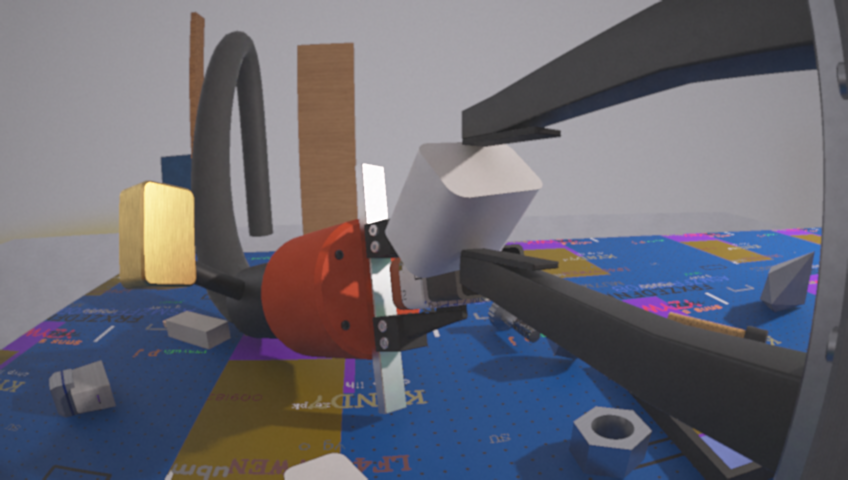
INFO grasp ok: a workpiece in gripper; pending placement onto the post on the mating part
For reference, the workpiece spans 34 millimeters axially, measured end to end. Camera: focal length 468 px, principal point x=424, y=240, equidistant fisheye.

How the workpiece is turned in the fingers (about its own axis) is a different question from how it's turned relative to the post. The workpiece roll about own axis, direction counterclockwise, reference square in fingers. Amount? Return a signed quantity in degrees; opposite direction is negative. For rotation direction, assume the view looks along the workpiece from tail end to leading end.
+9.0
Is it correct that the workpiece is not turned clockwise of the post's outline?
Yes
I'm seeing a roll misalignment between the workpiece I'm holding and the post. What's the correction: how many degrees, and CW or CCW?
9.7° CW
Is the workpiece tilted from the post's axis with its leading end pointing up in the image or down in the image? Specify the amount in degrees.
Down, 33.2°
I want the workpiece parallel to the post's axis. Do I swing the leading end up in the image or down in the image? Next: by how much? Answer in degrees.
Up, 33.2°
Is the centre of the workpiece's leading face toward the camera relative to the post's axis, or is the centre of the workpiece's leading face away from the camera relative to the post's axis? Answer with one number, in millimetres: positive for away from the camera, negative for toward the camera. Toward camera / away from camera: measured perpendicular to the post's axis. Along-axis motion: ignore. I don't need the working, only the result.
-23
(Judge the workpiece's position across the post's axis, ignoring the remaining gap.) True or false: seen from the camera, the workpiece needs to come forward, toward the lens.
False
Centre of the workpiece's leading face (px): x=442, y=243
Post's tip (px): x=492, y=270
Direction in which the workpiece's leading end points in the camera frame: [-0.33, 0.68, 0.65]
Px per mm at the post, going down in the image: 2.6
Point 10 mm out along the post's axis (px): x=508, y=267
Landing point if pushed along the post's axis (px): x=431, y=247
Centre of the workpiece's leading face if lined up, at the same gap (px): x=504, y=268
